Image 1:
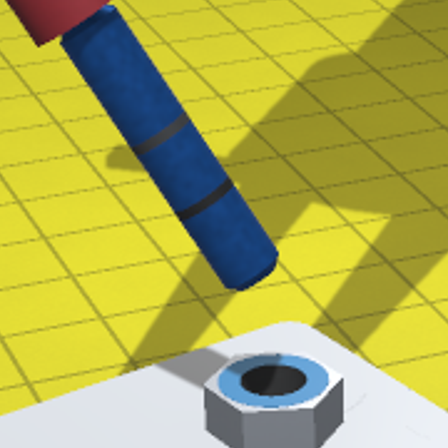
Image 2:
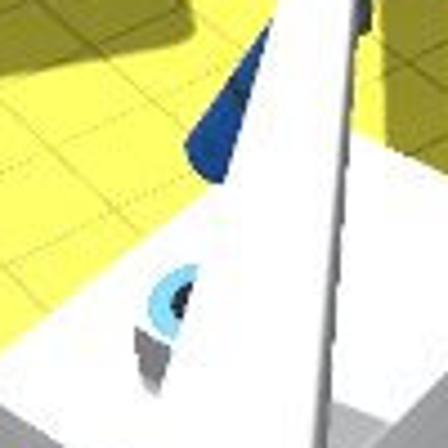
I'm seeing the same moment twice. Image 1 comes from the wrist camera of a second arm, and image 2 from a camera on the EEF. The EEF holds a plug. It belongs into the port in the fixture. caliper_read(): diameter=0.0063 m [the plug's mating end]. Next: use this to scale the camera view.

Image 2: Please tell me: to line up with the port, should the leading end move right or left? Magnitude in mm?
Left, 0.6 mm
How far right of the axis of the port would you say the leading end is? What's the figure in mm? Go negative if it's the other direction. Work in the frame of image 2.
+0.6
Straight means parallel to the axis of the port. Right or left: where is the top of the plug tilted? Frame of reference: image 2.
right
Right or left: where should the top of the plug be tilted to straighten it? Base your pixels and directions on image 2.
left
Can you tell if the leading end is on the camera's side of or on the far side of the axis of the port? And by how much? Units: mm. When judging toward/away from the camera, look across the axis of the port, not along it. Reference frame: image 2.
Far side, 2.9 mm
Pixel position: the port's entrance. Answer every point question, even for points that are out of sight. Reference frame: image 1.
[273, 380]
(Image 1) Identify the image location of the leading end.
[257, 277]
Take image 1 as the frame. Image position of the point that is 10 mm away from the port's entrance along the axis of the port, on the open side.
[270, 292]
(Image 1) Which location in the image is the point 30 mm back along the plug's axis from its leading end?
[81, 16]
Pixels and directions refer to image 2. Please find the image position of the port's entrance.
[208, 302]
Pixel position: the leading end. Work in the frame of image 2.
[208, 165]
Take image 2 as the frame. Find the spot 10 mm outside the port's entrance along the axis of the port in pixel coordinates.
[204, 213]
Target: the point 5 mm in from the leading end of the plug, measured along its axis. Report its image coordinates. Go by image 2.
[236, 127]
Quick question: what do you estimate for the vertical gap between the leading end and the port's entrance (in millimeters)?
12.9 mm
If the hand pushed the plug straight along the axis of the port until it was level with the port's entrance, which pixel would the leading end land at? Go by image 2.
[213, 280]
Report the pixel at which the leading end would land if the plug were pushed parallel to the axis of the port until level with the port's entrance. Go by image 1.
[261, 393]
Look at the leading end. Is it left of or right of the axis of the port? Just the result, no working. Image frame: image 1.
Left
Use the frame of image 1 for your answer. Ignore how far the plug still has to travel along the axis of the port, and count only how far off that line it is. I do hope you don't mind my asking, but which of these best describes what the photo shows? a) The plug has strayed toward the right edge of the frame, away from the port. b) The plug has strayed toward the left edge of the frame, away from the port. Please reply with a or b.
b
